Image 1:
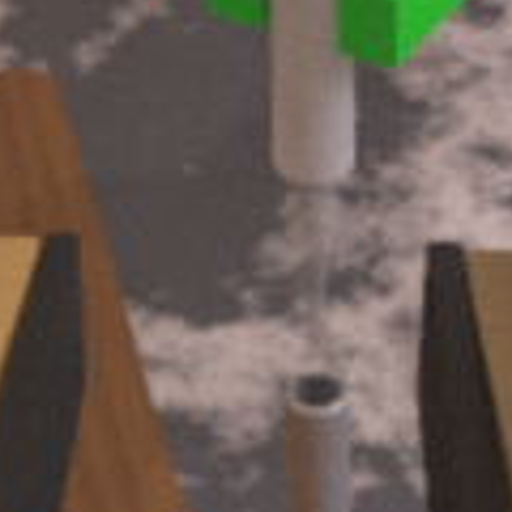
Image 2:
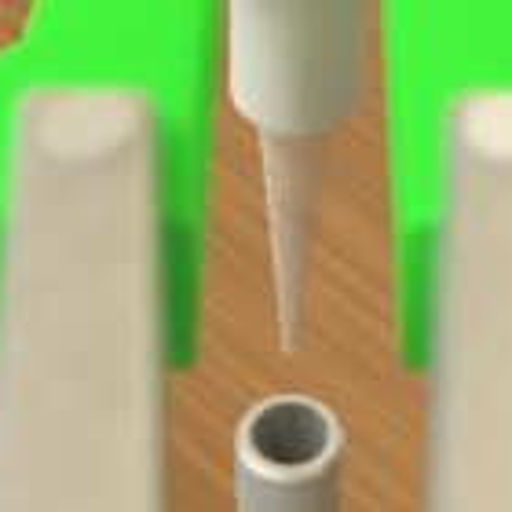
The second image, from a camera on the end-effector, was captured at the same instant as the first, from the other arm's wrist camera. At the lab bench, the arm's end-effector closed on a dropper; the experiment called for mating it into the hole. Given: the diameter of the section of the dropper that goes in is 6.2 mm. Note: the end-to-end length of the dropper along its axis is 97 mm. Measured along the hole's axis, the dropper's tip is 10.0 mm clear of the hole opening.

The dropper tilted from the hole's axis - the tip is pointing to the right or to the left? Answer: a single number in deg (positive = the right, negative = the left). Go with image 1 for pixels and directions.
-1
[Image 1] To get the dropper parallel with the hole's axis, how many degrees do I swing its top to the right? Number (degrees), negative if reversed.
-1
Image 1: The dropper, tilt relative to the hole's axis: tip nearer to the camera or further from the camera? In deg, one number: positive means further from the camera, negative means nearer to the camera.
-2
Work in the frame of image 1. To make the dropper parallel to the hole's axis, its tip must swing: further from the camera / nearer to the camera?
Further
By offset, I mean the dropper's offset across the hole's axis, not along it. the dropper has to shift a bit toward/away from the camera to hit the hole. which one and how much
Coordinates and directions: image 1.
away, 0.6 mm
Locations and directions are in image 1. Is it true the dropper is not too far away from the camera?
Yes
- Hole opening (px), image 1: (317, 390)
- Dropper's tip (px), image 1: (313, 341)
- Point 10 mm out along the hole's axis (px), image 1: (316, 338)
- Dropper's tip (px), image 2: (290, 348)
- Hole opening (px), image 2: (290, 433)
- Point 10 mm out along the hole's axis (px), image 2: (291, 355)
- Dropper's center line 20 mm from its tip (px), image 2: (295, 181)
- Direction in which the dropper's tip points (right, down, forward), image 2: [-0.03, 0.81, 0.58]
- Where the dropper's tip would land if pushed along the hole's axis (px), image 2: (289, 426)
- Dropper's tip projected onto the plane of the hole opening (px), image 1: (314, 393)
